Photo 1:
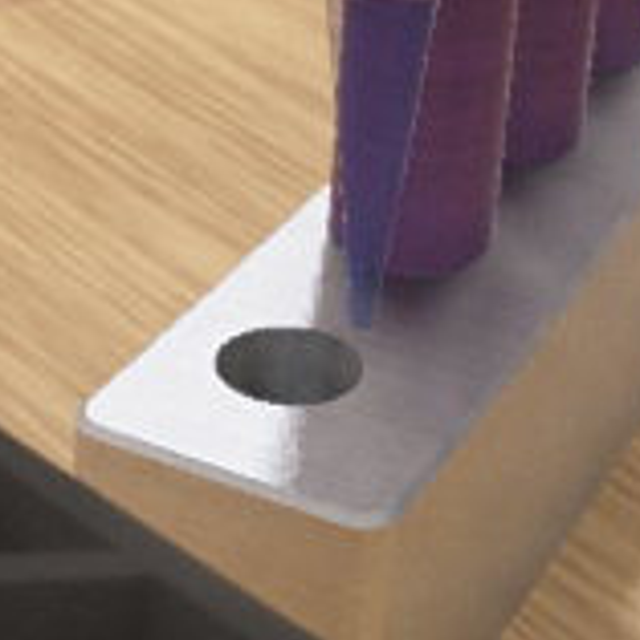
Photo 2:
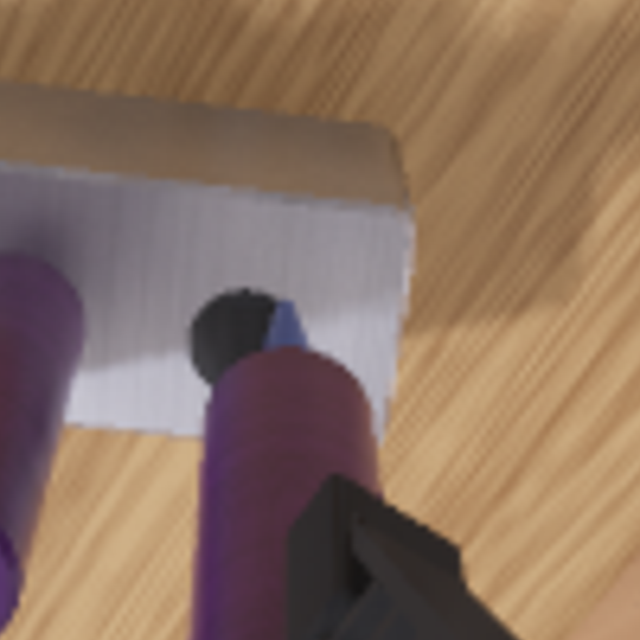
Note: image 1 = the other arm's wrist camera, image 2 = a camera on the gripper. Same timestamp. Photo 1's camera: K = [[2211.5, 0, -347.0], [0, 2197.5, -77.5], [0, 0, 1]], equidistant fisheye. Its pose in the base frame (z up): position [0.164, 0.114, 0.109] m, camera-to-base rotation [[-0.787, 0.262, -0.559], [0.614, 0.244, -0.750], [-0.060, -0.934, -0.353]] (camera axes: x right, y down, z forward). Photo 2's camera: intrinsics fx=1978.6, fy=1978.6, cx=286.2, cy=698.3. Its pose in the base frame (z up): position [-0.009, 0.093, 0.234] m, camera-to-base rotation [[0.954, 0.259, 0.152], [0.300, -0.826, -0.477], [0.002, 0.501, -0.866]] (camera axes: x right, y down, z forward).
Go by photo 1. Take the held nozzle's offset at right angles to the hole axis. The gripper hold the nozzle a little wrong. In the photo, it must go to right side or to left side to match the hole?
Left side
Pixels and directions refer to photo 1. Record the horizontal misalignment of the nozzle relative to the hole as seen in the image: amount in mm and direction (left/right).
6.5 mm right
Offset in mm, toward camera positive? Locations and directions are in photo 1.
7.3 mm
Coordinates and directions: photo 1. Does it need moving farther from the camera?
Yes.
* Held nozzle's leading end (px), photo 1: [361, 324]
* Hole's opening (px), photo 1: [288, 364]
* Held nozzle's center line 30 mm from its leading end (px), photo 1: [380, 25]
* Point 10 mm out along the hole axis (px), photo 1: [295, 276]
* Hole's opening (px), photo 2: [245, 345]
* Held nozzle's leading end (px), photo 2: [286, 307]
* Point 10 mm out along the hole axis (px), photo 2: [244, 373]
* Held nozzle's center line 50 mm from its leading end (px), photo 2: [289, 481]
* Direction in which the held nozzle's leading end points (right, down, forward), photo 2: [-0.01, -0.52, 0.86]
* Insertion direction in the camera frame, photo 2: [0.00, -0.50, 0.87]
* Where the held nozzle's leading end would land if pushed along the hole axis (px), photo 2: [285, 281]
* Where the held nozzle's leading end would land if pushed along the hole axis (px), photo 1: [351, 411]
